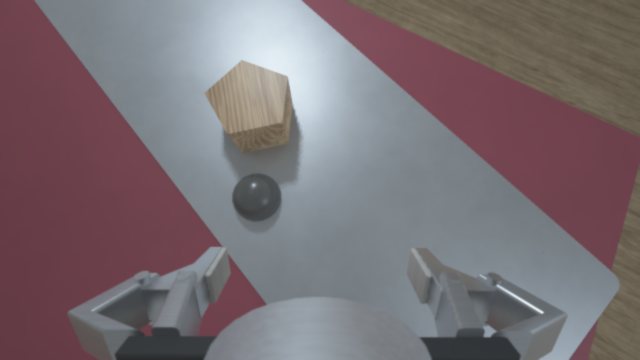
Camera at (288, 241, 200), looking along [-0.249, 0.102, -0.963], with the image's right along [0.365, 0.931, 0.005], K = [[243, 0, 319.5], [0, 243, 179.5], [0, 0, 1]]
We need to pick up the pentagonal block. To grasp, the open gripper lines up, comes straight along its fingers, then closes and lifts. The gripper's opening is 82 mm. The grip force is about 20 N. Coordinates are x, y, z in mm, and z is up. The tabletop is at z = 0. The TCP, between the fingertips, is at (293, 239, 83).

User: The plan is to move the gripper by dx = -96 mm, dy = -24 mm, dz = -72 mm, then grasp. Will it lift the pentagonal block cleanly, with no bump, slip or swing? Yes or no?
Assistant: No

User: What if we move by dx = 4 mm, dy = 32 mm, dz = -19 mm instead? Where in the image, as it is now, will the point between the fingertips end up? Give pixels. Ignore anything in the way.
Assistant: (375, 242)

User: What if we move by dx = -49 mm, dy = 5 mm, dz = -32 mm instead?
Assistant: (298, 180)

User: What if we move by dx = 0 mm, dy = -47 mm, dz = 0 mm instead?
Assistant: (219, 301)
